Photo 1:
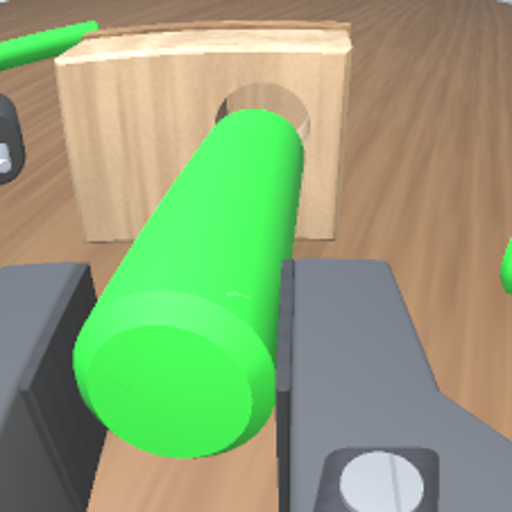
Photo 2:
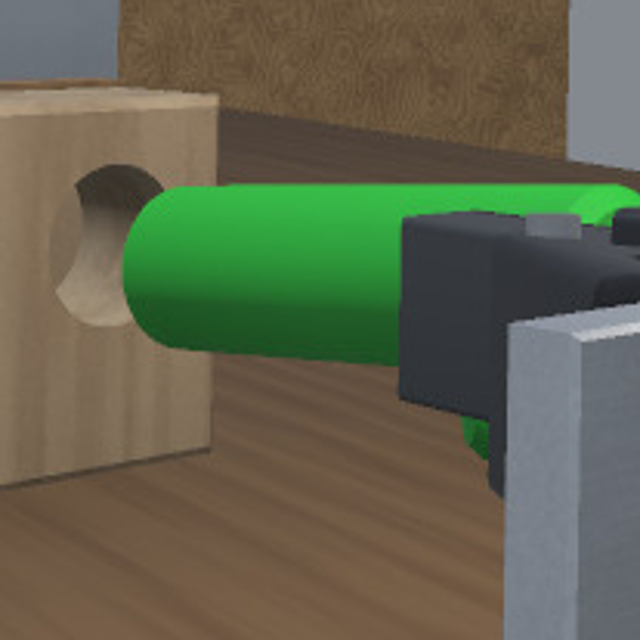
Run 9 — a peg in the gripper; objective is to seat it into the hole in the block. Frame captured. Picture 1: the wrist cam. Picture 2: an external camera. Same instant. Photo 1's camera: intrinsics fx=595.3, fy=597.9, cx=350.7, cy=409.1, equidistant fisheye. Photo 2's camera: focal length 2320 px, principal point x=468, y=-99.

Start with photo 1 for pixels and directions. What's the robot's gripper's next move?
Tilt the peg's tail end 2.9° right and 4.4° away from the camera, pivoting on its tip. Move the peg 1.3 mm toward the camera. Then guide it straight in.
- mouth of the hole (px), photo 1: x=262, y=127
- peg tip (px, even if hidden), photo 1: x=254, y=154
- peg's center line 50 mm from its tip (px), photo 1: x=205, y=283
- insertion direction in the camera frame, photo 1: [-0.06, -0.72, 0.69]
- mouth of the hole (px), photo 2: x=114, y=245
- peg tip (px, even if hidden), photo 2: x=176, y=266
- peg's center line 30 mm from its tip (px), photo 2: x=348, y=273
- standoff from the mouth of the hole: 12.4 mm
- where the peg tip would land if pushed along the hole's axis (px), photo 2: x=110, y=255
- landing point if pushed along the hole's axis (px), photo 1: x=259, y=133

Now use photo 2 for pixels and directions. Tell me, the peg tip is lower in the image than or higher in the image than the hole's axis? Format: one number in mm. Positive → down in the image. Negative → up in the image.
1.3
